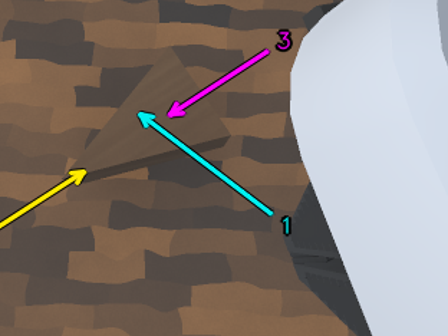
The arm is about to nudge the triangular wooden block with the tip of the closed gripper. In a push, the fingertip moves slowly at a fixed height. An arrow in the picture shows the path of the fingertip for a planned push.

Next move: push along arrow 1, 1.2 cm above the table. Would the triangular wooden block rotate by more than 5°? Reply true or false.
true
